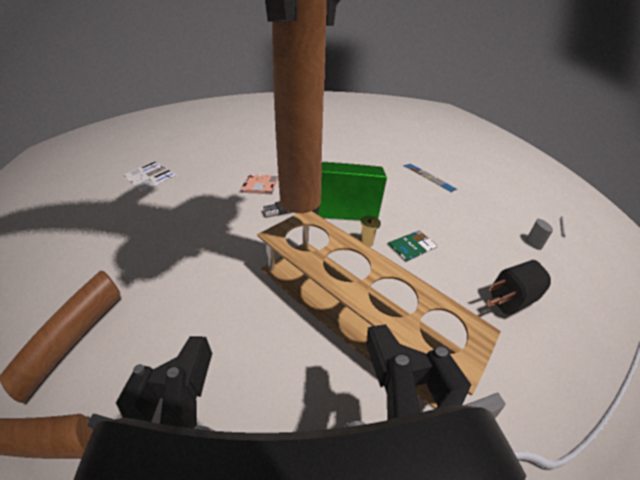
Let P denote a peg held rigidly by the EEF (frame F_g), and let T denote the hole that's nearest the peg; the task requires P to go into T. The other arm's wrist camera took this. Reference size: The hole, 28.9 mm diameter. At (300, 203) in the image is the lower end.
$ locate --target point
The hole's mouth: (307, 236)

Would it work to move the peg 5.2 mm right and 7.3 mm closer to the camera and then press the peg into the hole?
Not yet. Tilt the peg's top 2.1° right, pivoting on its lower end. Then make that move, and guide it straight in.
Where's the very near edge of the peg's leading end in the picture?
(299, 213)
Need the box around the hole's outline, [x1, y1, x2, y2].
[285, 223, 329, 251]
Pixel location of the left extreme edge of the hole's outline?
(285, 236)
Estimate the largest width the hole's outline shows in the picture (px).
44
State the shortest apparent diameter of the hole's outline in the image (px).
28
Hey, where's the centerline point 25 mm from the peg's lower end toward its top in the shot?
(299, 167)
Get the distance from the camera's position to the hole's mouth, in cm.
17.5 cm
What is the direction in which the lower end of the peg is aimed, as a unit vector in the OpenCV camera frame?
[-0.02, 0.75, 0.66]
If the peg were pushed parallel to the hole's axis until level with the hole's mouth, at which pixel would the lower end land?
(299, 229)
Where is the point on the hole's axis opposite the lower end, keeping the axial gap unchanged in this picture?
(308, 210)
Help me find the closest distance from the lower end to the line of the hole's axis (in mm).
9.0
